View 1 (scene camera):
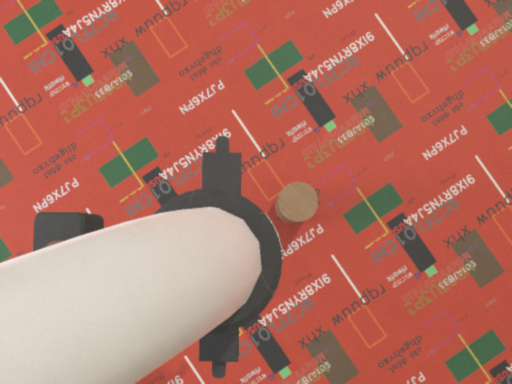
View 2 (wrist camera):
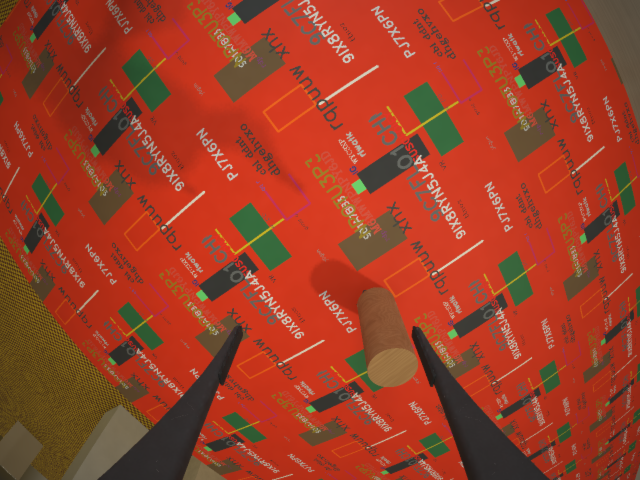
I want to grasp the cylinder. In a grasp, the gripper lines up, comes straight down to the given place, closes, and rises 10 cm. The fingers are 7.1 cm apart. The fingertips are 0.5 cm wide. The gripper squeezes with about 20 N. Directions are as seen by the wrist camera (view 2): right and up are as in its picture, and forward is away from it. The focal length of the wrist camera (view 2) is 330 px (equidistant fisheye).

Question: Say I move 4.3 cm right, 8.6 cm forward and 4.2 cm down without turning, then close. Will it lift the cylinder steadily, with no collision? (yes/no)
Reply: no

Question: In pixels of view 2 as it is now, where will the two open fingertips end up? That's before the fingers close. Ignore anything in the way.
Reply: [335, 355] and [433, 352]
